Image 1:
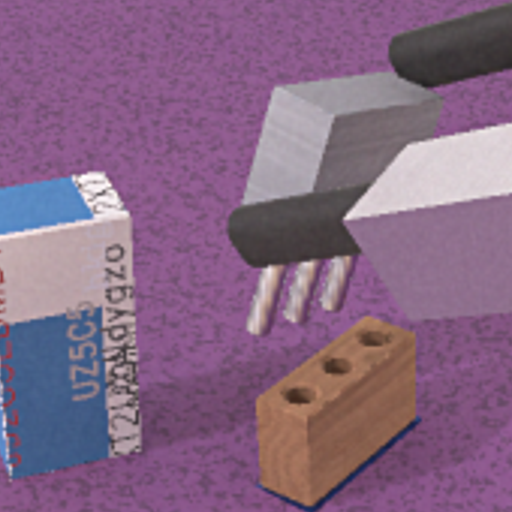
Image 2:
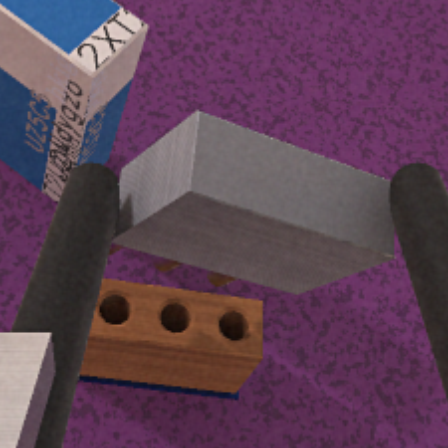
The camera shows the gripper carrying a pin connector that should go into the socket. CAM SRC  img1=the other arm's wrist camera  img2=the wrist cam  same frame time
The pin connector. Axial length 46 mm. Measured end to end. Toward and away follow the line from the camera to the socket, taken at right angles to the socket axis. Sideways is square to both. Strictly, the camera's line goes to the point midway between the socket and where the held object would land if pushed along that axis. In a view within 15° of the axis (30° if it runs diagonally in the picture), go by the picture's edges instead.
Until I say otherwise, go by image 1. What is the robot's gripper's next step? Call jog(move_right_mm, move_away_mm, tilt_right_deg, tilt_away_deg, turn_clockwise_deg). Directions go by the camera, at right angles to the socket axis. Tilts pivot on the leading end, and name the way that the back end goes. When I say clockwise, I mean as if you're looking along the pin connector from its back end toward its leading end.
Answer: jog(7.9, 0.7, -17, -7, 0)
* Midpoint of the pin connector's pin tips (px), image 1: (295, 317)
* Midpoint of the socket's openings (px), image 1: (338, 363)
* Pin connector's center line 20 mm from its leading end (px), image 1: (324, 221)
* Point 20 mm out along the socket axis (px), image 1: (336, 274)
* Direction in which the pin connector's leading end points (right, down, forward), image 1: [-0.28, 0.85, 0.44]
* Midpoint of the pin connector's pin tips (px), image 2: (163, 259)
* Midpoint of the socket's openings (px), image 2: (176, 316)
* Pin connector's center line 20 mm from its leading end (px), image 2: (215, 231)
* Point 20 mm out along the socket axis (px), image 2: (199, 271)
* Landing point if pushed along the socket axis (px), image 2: (151, 285)
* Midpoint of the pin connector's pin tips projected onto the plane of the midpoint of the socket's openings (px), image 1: (297, 367)
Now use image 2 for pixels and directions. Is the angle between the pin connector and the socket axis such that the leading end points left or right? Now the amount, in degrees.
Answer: Left, 19°
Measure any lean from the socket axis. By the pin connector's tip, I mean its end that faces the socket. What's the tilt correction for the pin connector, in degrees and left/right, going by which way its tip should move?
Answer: 19° right
